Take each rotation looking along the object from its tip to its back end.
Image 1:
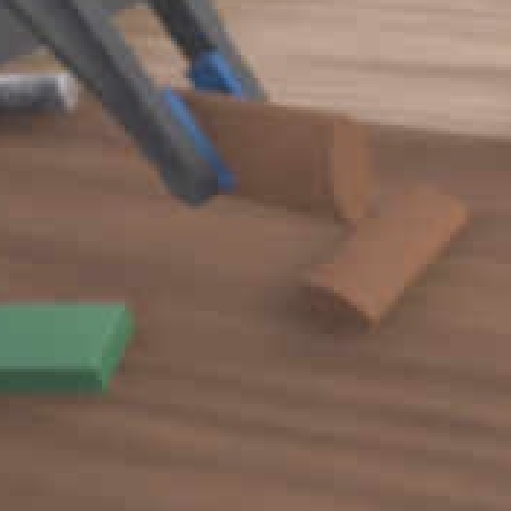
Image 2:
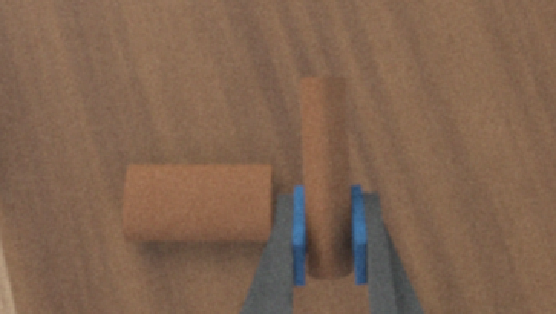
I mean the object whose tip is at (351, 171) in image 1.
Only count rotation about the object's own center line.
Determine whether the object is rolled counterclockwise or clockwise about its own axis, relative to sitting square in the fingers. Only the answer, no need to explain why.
clockwise
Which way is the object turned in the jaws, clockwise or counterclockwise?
clockwise
